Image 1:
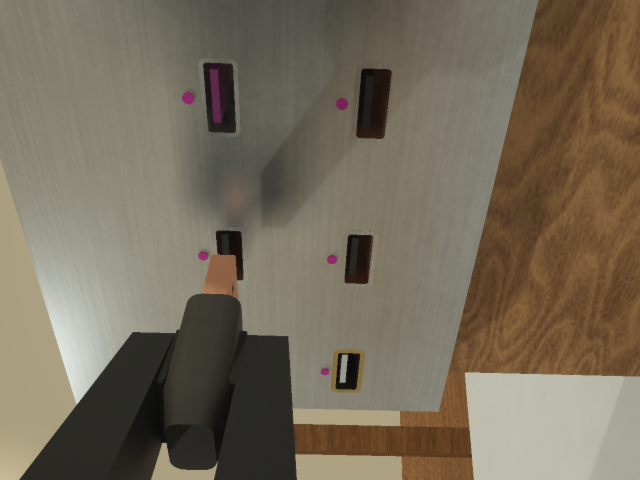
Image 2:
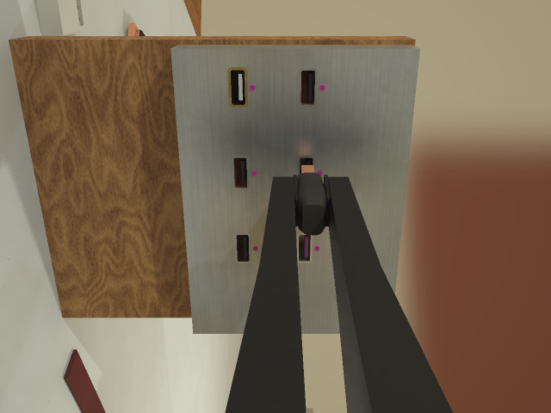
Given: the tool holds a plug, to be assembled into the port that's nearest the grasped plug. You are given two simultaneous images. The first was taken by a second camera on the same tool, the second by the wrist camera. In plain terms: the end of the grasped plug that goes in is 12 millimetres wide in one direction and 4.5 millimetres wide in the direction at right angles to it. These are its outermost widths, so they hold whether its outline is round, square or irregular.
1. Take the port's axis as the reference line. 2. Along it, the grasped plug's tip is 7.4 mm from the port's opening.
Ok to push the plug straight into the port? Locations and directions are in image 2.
Yes. It's lined up and straight, so guide it straight in.
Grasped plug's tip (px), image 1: (225, 279)
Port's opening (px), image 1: (230, 256)
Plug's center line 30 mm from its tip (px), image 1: (199, 408)
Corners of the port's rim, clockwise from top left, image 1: (215, 230), (241, 230), (243, 280), (219, 279)
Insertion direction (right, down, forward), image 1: [-0.01, -0.58, 0.81]
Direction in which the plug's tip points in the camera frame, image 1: [-0.01, -0.58, 0.81]
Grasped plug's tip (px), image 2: (307, 179)
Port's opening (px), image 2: (306, 173)
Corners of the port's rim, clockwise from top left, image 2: (300, 157), (312, 157), (312, 187), (299, 187)
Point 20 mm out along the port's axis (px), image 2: (308, 191)
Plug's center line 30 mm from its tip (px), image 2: (311, 211)
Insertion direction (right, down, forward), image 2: [0.00, -0.38, 0.92]
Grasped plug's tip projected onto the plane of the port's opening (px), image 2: (306, 173)
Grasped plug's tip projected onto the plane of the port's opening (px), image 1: (230, 255)
